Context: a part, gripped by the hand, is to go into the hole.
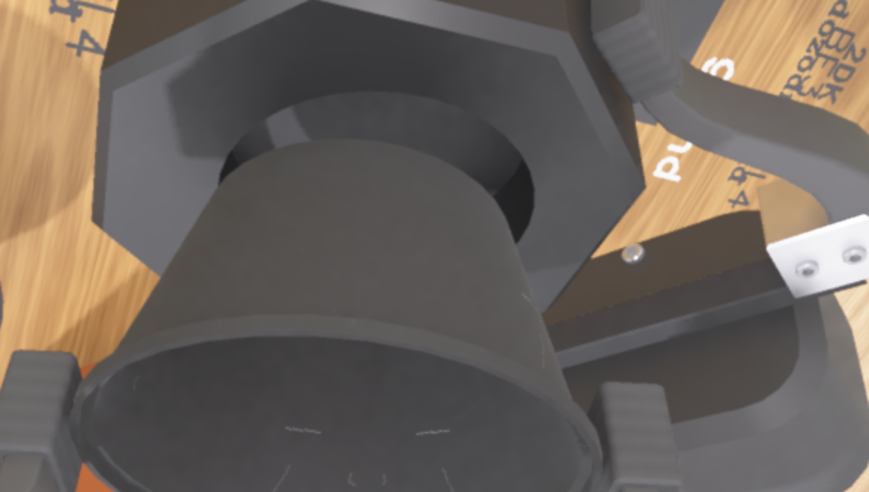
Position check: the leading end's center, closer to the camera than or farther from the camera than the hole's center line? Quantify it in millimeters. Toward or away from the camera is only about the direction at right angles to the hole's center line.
closer, 3.7 mm

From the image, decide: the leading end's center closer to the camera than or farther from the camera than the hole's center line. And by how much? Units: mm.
closer, 3.7 mm
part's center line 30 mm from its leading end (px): [338, 420]

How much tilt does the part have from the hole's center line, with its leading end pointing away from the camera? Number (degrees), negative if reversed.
0
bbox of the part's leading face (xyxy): [206, 139, 509, 328]
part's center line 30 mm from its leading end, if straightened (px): [348, 421]
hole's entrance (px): [375, 208]
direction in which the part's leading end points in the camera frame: [0.09, -0.84, 0.54]
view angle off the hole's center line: 50°
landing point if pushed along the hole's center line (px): [358, 192]
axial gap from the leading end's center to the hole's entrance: 10.6 mm
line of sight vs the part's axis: 53°
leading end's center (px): [356, 245]
